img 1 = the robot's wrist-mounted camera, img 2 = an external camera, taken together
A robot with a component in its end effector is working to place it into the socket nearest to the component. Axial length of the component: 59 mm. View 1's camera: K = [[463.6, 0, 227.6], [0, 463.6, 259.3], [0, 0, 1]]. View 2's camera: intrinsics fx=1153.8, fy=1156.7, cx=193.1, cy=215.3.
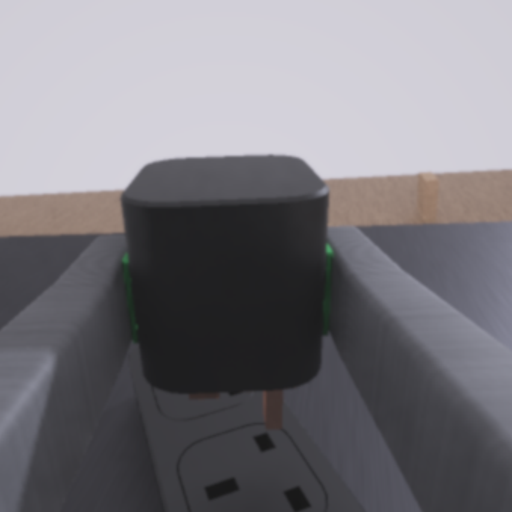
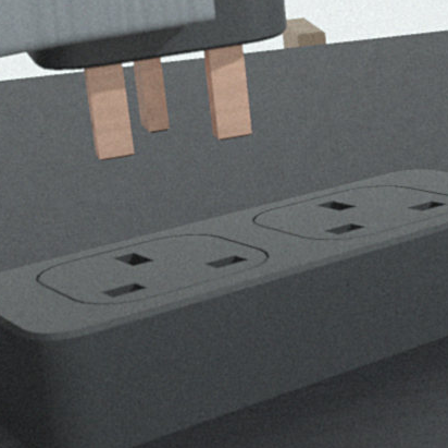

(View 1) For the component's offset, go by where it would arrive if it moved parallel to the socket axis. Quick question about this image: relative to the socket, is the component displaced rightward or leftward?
It's displaced leftward.
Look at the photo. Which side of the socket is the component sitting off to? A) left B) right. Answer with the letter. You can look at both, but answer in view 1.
A
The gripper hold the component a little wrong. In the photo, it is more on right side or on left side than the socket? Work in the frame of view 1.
Left side
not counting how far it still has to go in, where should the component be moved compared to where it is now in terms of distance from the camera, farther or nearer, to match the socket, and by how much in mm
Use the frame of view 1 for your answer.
nearer, 5.7 mm
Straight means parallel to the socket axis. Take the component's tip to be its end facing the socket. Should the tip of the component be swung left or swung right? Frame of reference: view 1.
It should be swung right.
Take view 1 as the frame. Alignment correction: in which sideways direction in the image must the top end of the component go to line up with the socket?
Left
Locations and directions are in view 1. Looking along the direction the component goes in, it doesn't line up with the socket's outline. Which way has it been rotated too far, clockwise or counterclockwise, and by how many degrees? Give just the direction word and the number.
clockwise 17.7
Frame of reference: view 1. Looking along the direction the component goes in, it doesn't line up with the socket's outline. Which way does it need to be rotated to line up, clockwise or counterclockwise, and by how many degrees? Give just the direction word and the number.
counterclockwise 17.7
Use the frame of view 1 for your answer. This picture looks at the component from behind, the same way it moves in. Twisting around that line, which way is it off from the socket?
Clockwise.
